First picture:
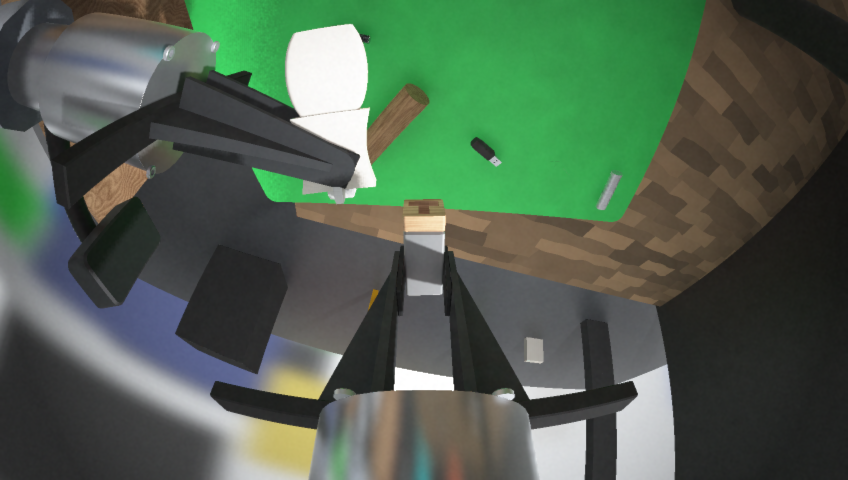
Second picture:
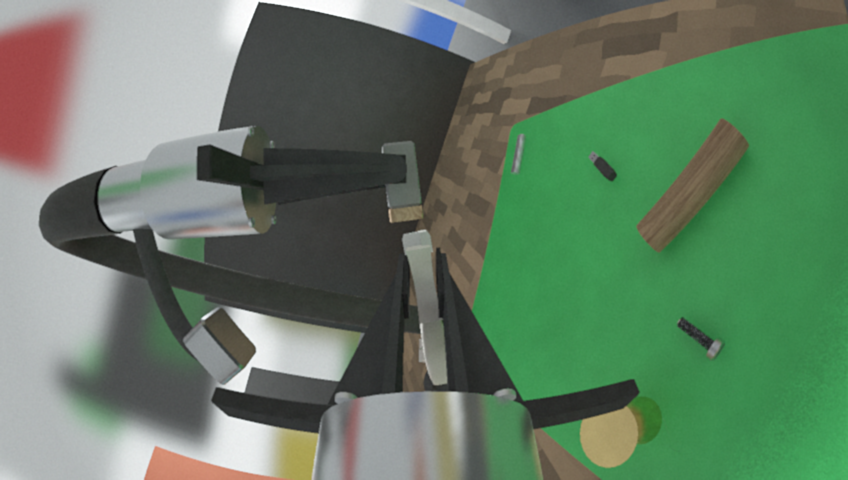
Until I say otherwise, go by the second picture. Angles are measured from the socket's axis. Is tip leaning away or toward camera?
away

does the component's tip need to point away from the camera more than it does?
no

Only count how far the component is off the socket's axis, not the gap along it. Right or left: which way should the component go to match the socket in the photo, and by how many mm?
Left, 3.3 mm

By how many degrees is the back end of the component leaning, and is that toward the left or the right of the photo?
3°, toward the right.

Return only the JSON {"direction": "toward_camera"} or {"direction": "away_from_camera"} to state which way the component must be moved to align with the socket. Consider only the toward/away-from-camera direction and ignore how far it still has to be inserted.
{"direction": "away_from_camera"}

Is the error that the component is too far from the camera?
No
